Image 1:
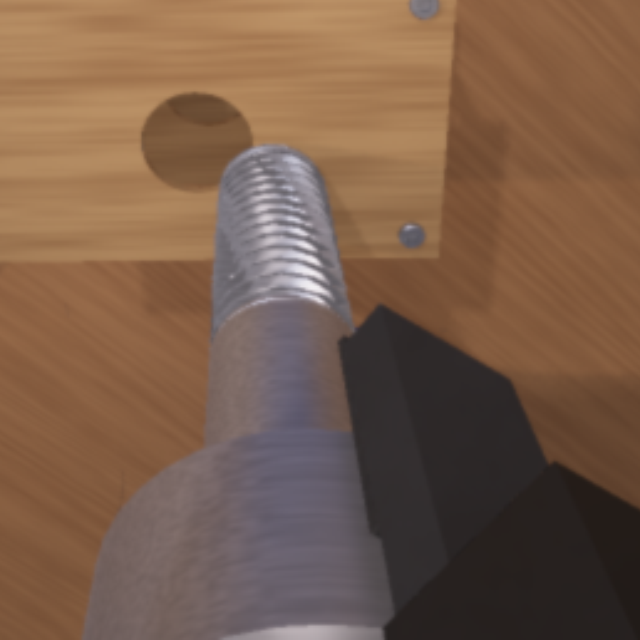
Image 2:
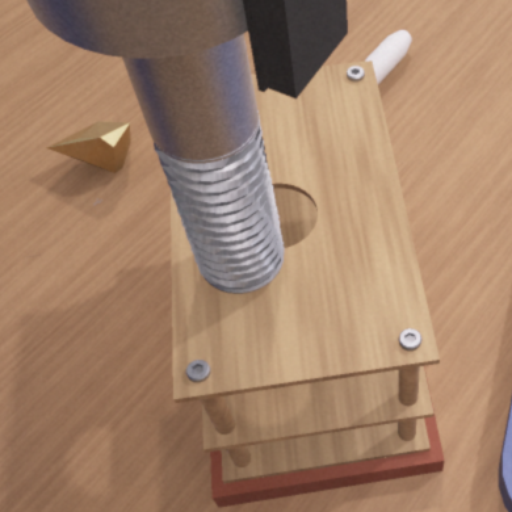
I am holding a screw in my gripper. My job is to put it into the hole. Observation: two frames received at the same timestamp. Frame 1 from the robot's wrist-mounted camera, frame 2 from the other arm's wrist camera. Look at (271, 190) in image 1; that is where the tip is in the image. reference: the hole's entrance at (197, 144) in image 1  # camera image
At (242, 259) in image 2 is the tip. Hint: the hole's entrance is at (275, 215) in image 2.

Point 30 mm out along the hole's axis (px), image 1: (180, 238)
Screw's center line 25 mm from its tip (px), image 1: (277, 271)
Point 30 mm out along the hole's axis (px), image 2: (255, 124)
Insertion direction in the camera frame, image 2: [0.00, 0.52, 0.85]
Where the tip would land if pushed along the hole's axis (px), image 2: (243, 265)
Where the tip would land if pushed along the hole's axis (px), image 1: (271, 183)
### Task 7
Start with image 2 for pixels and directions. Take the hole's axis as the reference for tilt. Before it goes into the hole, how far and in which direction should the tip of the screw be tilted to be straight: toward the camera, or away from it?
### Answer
2° toward the camera
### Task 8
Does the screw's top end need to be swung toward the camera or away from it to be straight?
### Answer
The top end needs to be swung away from the camera.
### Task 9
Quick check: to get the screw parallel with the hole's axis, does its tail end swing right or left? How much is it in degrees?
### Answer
Left, 1 degree
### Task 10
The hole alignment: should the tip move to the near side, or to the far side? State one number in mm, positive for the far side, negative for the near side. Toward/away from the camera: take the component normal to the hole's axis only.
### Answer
12
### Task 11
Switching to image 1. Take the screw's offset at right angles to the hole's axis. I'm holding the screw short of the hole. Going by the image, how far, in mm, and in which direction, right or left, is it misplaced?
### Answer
14 mm, right
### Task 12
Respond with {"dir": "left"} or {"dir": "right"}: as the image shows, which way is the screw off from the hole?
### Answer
{"dir": "right"}
